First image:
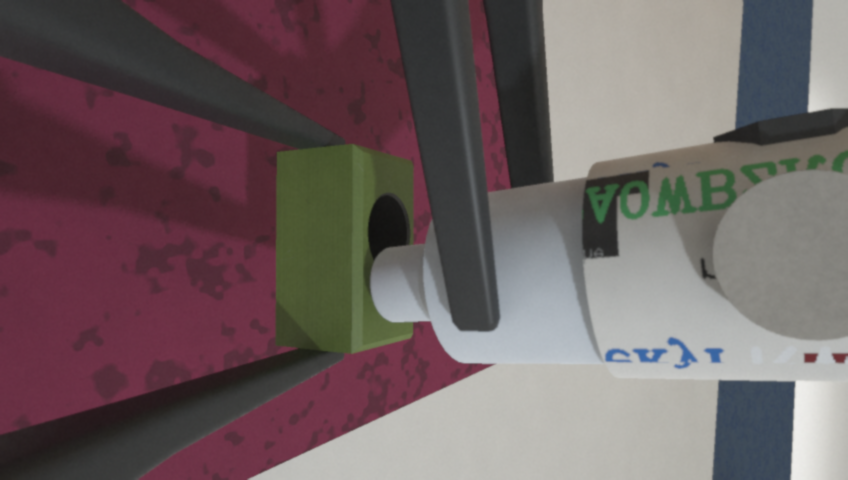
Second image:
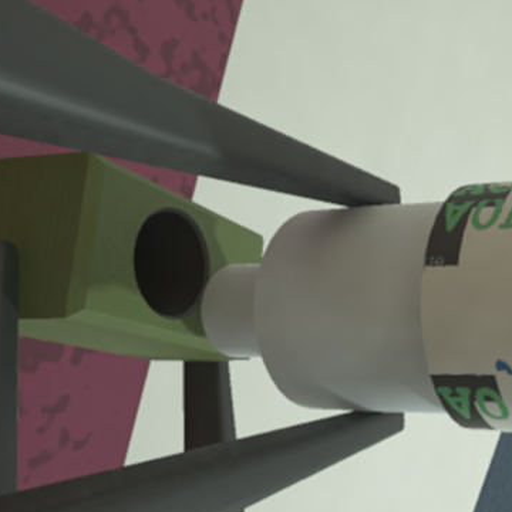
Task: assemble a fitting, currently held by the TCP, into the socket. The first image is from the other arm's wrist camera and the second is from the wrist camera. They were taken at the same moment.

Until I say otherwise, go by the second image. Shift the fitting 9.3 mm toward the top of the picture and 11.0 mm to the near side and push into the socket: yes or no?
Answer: No. Swing the fitting's tail end 6° to the far side, pivoting on its tip. Then make that move, and slide it straight in.
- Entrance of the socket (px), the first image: (390, 232)
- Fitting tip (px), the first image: (391, 284)
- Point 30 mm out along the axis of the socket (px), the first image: (500, 230)
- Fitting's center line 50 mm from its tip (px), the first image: (600, 268)
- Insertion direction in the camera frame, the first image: [-0.88, 0.01, 0.48]
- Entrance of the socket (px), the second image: (174, 263)
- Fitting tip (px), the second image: (233, 310)
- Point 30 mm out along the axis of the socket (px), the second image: (321, 257)
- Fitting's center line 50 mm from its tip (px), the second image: (466, 307)
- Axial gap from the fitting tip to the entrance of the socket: 4.3 mm
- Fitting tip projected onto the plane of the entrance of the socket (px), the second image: (214, 311)
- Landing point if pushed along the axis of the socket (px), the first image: (376, 284)
